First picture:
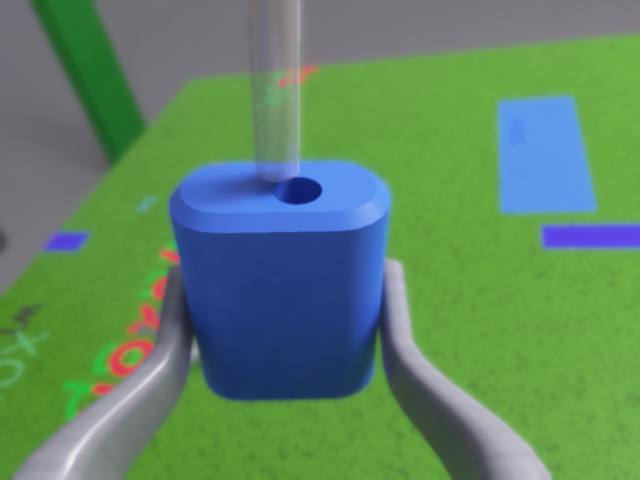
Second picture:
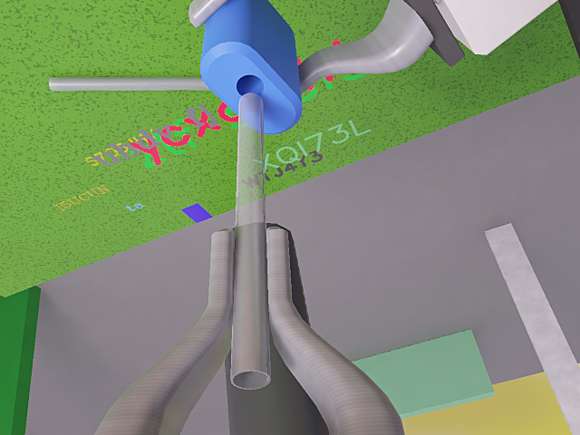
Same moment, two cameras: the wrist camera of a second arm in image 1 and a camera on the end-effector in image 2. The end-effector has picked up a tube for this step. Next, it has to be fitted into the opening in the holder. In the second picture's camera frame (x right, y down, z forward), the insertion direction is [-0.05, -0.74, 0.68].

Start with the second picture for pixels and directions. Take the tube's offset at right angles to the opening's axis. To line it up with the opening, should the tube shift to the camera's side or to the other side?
the camera's side
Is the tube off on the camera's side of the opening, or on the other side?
the other side
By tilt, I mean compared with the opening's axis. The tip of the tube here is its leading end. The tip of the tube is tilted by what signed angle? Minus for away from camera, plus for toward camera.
-2°
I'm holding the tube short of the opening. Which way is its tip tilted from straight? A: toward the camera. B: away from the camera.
B
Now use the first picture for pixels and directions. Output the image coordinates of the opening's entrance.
(297, 190)
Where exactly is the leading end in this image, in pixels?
(277, 169)
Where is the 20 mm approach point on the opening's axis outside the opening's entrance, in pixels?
(293, 63)
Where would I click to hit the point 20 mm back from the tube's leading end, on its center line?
(273, 41)
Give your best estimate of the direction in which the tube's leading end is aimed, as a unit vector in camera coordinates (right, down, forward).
[-0.03, 0.76, 0.65]
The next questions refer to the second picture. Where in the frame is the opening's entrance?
(250, 86)
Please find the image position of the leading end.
(251, 103)
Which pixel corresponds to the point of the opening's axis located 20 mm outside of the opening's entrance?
(249, 131)
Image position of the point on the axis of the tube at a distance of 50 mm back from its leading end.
(250, 233)
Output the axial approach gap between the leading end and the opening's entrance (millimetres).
2.4 mm
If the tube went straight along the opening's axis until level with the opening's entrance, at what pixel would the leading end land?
(251, 98)
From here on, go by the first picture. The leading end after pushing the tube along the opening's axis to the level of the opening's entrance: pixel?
(277, 182)
